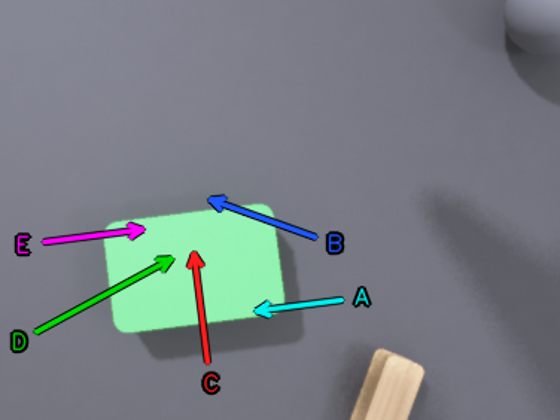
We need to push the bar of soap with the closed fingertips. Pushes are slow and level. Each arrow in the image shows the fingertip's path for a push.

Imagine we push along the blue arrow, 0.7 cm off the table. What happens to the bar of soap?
It slides, and turns counterclockwise by about 30° (seen from above).
